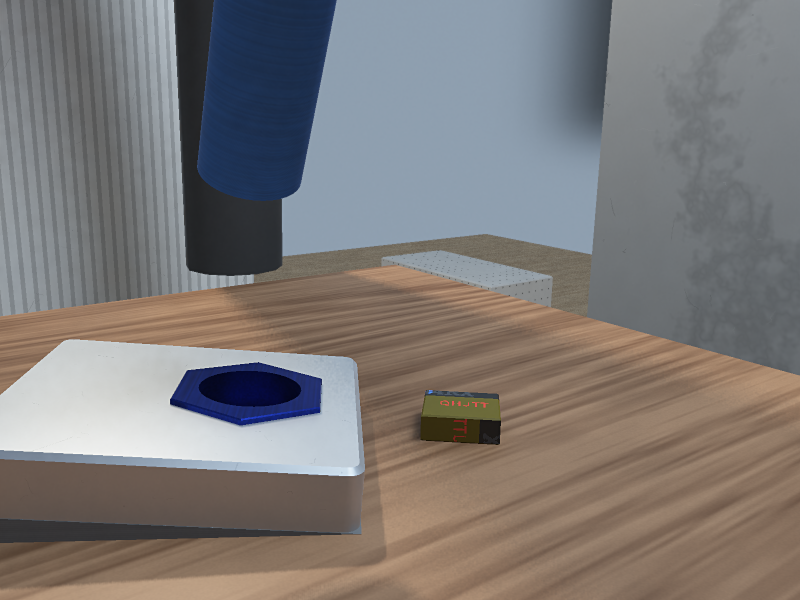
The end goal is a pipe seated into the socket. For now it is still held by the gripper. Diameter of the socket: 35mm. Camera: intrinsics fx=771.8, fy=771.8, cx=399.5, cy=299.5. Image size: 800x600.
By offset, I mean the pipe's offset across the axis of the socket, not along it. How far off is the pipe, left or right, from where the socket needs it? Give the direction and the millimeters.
4 mm left
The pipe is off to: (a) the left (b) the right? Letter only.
a
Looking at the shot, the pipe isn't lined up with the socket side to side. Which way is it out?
Left
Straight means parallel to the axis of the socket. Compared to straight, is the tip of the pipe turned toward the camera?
No
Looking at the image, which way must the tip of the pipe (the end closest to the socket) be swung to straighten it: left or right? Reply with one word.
right
